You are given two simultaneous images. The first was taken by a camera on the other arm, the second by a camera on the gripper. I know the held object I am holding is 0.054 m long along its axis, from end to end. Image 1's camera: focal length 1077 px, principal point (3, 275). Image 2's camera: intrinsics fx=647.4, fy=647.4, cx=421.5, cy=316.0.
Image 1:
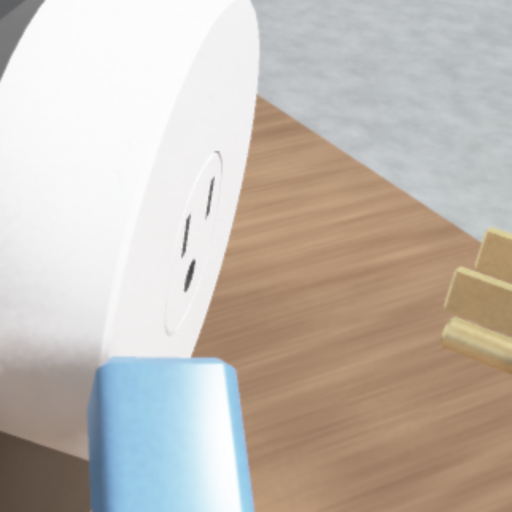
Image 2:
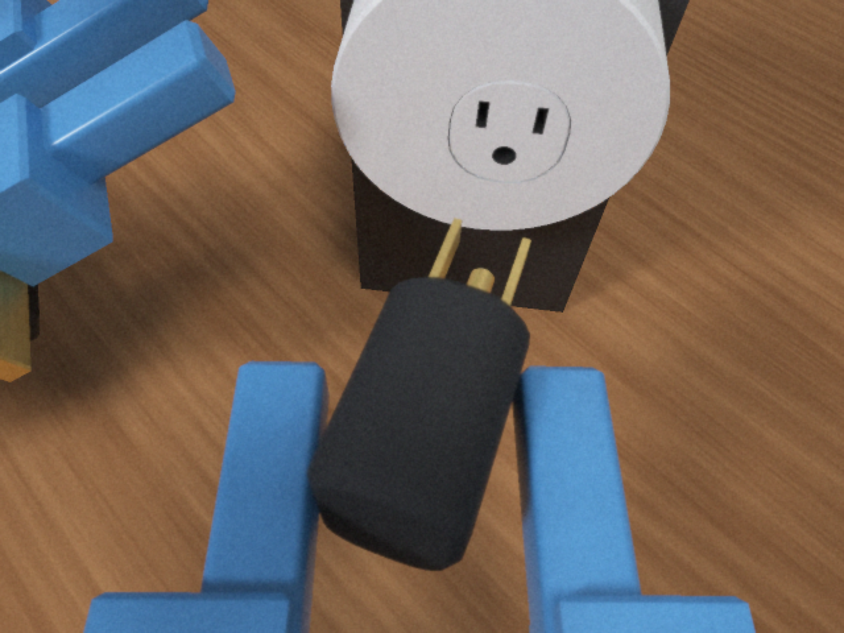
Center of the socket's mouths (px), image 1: (194, 244)
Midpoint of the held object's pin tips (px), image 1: (456, 297)
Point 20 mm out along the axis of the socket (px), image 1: (323, 277)
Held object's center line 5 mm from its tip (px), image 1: (492, 310)
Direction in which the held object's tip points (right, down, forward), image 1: [-0.79, -0.36, 0.50]
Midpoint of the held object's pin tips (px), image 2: (487, 256)
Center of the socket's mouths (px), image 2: (507, 136)
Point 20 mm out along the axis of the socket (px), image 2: (503, 201)
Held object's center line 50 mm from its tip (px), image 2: (392, 505)
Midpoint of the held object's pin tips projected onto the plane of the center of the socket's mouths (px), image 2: (497, 120)
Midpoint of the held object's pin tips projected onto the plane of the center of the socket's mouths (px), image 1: (192, 230)
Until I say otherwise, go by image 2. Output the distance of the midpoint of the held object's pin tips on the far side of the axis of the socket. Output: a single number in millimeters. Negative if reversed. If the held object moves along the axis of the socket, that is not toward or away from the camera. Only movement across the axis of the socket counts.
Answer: -4.4
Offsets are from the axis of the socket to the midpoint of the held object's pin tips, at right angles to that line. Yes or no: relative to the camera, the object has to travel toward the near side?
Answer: No
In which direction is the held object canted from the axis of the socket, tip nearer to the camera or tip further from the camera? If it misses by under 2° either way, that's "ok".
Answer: ok
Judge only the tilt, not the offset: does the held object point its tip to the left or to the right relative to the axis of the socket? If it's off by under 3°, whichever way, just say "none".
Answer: Right
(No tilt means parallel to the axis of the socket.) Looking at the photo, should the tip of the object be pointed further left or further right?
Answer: It should be pointed further left.
